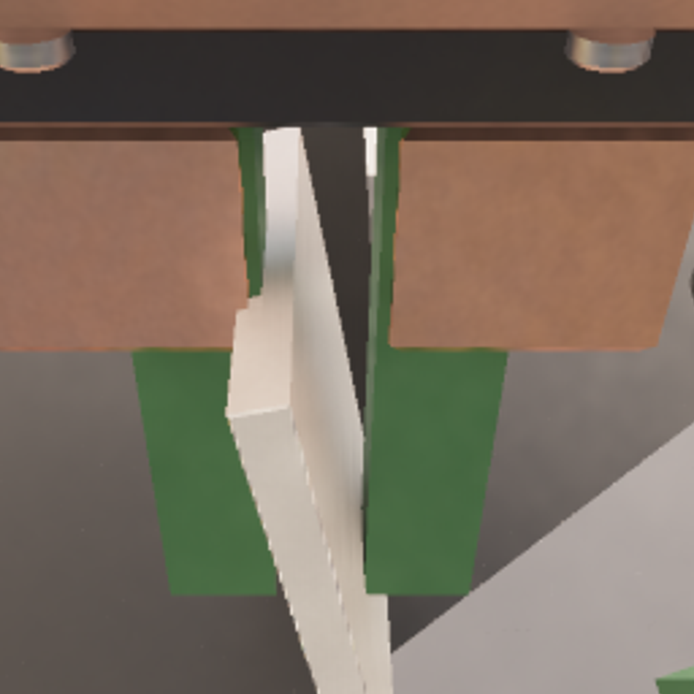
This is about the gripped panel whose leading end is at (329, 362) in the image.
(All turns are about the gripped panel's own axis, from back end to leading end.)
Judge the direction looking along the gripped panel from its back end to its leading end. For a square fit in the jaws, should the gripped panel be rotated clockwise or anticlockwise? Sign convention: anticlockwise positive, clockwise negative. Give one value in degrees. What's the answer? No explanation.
-11.7
